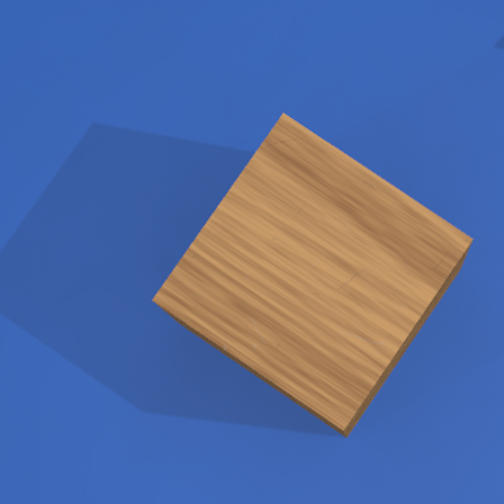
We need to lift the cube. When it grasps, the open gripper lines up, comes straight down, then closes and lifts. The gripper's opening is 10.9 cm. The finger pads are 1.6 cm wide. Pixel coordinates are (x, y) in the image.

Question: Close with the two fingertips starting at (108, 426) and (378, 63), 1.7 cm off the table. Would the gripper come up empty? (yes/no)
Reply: no
